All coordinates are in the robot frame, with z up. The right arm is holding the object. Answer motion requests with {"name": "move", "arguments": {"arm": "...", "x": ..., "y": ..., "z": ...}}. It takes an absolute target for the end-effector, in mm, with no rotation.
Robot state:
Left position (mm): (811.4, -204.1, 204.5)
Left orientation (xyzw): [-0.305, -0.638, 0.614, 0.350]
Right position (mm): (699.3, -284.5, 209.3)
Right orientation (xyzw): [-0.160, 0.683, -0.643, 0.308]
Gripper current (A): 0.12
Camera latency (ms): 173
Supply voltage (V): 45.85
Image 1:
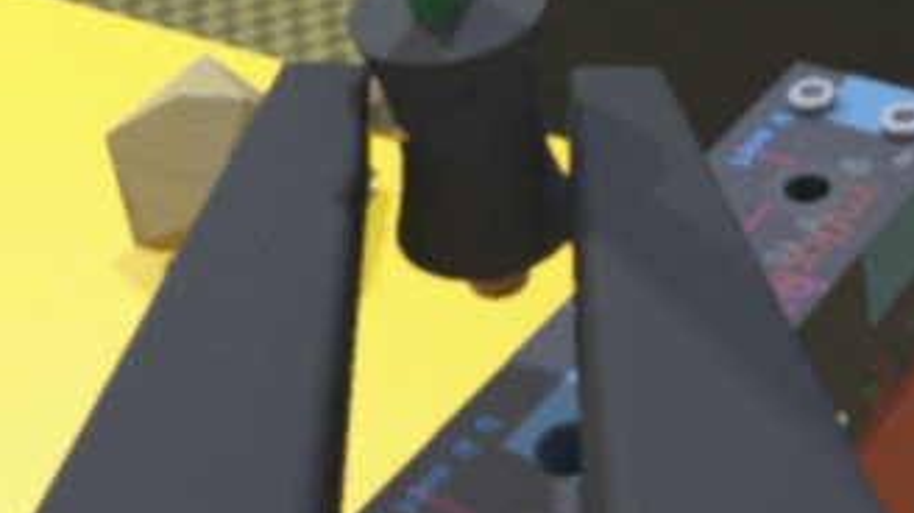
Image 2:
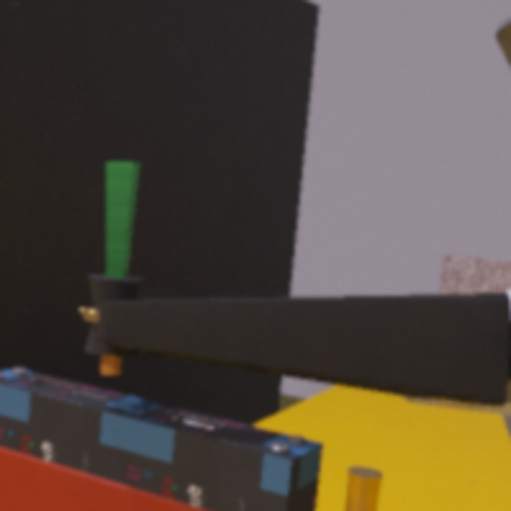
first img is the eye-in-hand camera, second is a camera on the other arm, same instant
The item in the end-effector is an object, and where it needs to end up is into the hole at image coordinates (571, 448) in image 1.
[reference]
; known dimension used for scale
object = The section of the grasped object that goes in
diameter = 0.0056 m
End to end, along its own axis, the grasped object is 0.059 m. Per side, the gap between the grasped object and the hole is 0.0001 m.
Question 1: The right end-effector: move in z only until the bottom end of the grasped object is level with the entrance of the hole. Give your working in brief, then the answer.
Now at (699.3, -284.5, 209.3)
Move by (0.0, 0.0, -10.6)
x: 699.3 + 0.0 = 699.3
y: -284.5 + 0.0 = -284.5
z: 209.3 - 10.6 = 198.7
Answer: {"name": "move", "arguments": {"arm": "right", "x": 699.3, "y": -284.5, "z": 198.7}}
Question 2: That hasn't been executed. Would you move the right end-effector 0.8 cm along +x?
{"name": "move", "arguments": {"arm": "right", "x": 707.3, "y": -284.5, "z": 209.3}}
